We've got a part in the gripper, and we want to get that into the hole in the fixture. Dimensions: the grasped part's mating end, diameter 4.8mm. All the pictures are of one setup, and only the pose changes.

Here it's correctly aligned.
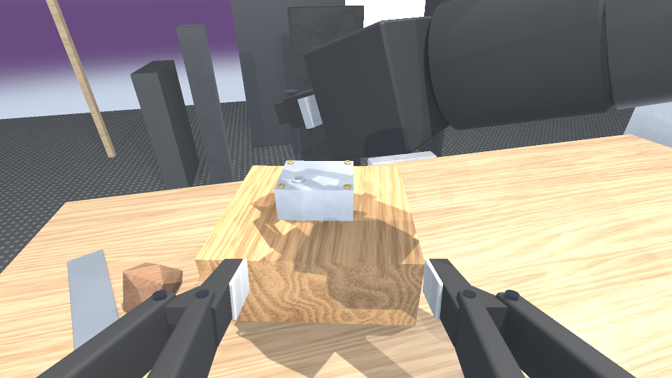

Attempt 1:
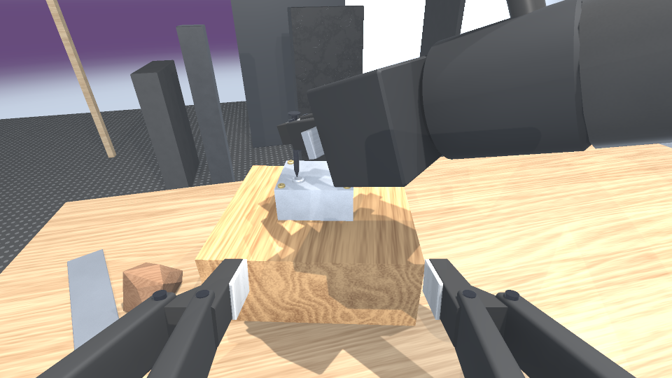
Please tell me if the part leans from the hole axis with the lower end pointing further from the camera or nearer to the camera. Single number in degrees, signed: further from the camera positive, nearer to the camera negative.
-1.1
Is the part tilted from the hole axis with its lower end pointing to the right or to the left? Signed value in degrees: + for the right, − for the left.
-2.1
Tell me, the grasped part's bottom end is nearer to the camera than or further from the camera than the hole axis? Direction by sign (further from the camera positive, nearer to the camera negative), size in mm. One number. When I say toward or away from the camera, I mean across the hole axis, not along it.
2

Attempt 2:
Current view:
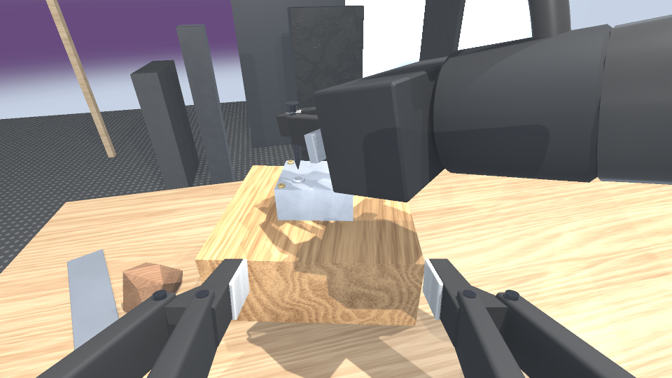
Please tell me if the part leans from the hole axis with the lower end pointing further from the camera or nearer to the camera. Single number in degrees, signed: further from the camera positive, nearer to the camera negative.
0.2
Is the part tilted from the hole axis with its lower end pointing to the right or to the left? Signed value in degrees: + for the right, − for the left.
0.2
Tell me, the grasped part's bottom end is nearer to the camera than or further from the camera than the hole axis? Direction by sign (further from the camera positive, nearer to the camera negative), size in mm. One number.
-2

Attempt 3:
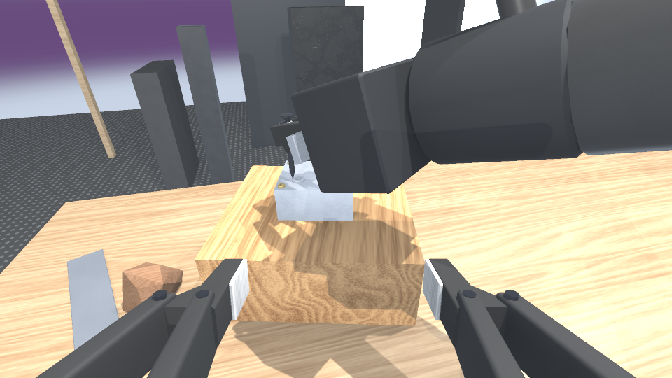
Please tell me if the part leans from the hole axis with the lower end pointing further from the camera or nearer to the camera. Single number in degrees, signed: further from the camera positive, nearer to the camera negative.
0.4
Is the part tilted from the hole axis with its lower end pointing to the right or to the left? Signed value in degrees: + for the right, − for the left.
0.2

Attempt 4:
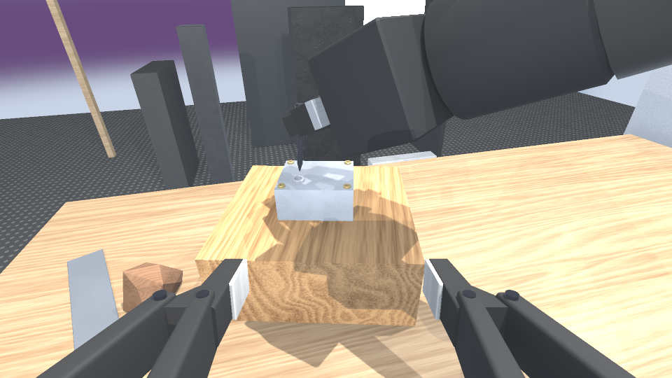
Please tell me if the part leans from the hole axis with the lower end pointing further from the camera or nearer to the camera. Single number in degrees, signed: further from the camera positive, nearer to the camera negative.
-5.7
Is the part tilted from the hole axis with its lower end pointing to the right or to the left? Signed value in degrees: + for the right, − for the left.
-6.3
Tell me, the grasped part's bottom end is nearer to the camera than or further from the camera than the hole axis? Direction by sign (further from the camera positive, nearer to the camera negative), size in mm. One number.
0

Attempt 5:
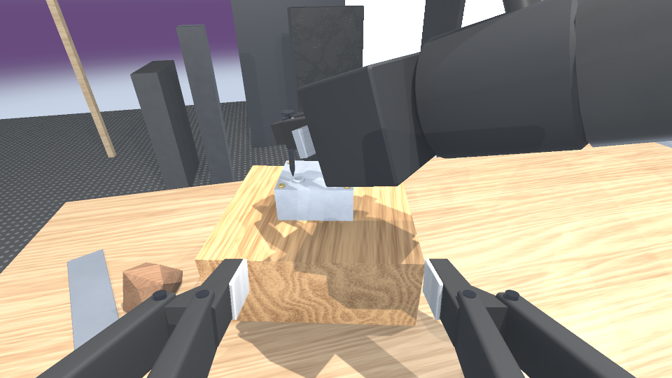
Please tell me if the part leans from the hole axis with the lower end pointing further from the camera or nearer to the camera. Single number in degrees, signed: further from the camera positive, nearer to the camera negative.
-0.2
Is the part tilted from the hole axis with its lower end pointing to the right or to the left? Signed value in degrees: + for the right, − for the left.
-0.2
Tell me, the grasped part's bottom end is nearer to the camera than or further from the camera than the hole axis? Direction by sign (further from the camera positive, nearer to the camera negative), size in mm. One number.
0

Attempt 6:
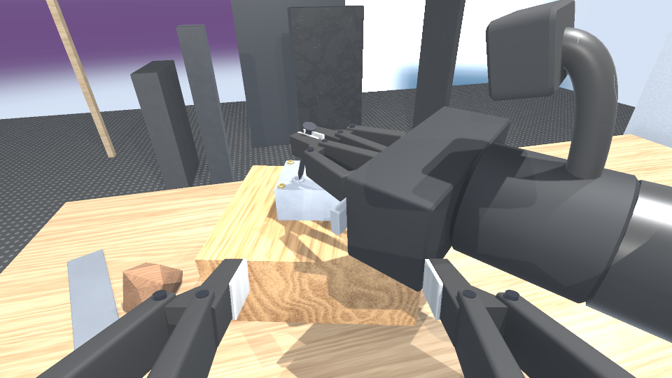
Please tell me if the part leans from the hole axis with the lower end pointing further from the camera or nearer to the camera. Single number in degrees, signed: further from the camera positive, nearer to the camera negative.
17.9
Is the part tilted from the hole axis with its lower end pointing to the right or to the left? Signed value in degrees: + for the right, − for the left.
-10.9
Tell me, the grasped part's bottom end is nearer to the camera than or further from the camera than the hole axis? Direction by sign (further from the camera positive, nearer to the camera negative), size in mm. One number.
-3

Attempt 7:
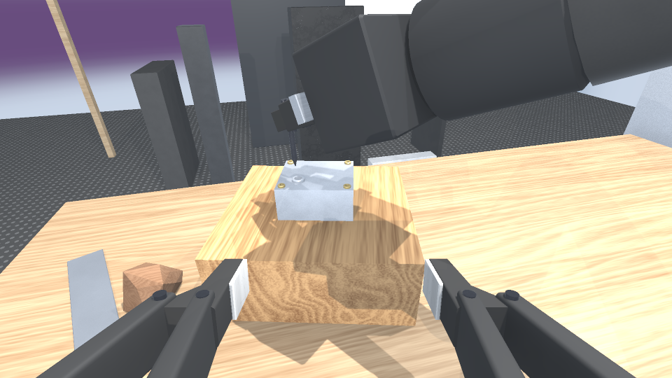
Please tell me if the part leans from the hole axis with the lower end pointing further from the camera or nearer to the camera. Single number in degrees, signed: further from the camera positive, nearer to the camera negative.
-4.4
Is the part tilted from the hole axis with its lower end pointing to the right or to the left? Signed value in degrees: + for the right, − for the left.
2.0
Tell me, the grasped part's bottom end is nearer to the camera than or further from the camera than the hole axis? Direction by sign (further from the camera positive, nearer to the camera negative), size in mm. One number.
4
